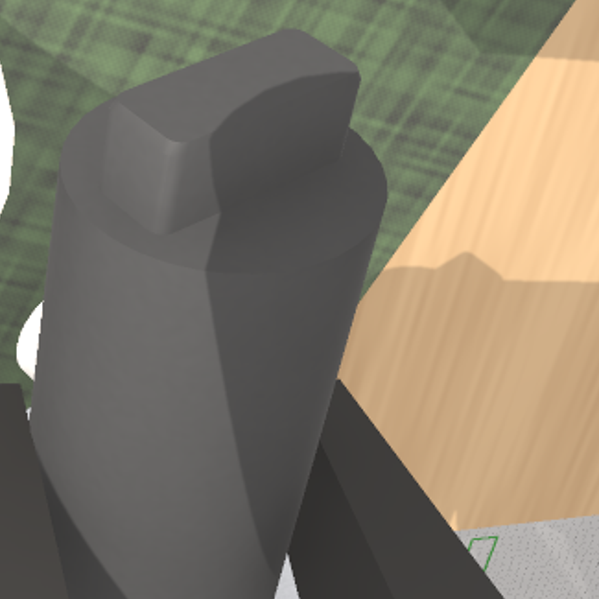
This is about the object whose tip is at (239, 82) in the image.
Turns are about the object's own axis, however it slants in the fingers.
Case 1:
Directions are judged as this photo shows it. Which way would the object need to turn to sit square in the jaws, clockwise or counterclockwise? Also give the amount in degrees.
Clockwise, 30°
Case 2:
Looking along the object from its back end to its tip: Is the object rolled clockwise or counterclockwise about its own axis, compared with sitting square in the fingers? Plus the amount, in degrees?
Clockwise, 30°
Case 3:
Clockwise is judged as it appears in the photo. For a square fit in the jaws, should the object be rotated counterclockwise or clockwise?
Clockwise
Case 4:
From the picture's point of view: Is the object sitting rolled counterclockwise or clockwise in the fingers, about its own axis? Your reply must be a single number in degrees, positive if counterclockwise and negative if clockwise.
30
